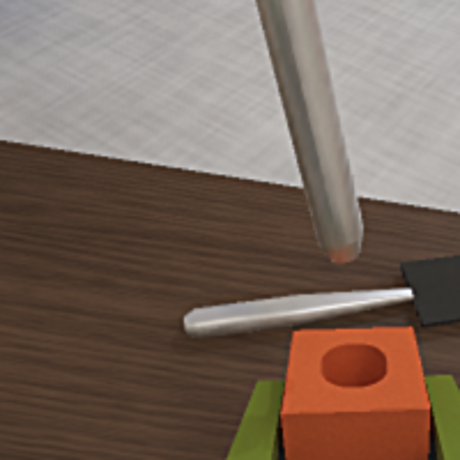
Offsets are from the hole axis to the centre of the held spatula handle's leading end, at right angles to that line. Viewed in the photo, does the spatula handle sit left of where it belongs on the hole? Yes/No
Yes
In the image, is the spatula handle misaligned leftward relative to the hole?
Yes
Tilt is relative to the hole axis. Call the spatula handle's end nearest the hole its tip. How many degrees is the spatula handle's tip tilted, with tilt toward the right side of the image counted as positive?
10°
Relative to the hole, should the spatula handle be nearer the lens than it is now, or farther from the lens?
Nearer
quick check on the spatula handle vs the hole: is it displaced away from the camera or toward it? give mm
away from the camera, 4 mm
